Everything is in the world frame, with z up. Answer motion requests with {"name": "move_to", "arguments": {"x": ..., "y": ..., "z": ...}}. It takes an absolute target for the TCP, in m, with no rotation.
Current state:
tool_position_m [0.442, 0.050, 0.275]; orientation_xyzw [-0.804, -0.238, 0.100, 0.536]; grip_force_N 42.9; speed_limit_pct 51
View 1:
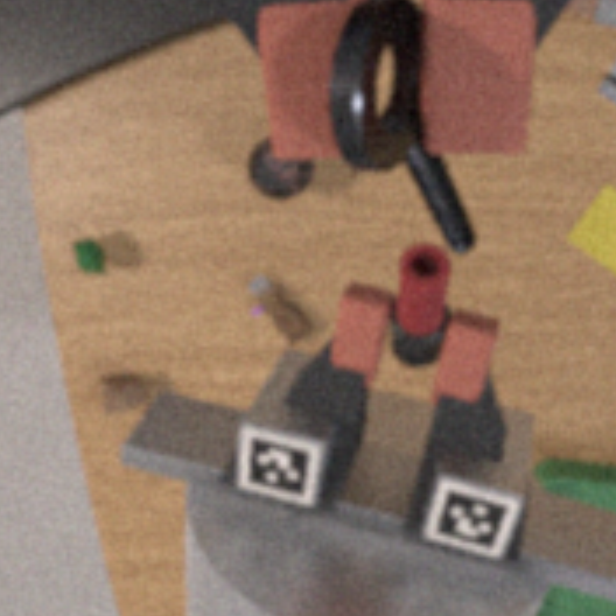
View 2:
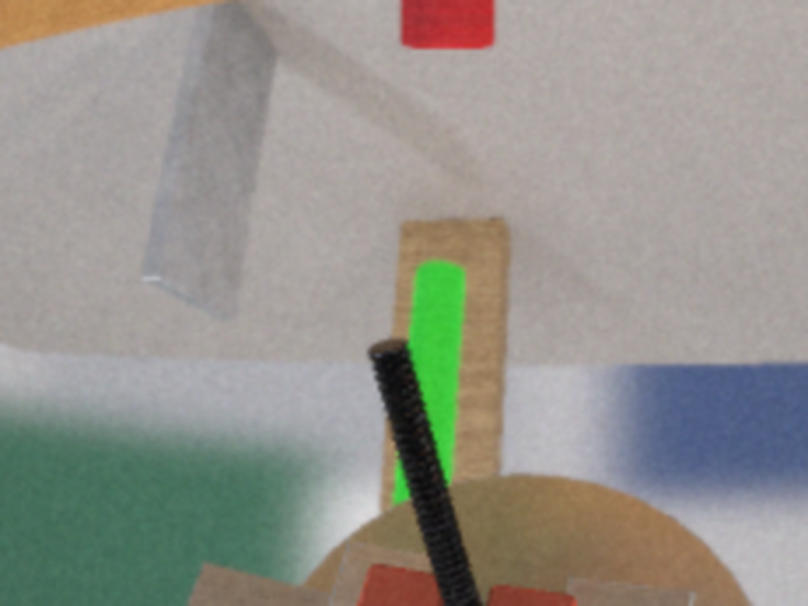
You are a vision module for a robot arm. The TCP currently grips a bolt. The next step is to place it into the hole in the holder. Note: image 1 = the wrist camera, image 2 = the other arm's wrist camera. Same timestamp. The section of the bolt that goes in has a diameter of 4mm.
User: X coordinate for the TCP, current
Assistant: 0.442 m
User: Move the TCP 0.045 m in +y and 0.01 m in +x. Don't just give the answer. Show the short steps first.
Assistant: Now at [0.442, 0.050, 0.275]
Move by [0.010, 0.045, 0.000]
x: 0.442 + 0.010 = 0.452
y: 0.050 + 0.045 = 0.095
z: 0.275 + 0.000 = 0.275
=> {"name": "move_to", "arguments": {"x": 0.452, "y": 0.095, "z": 0.275}}
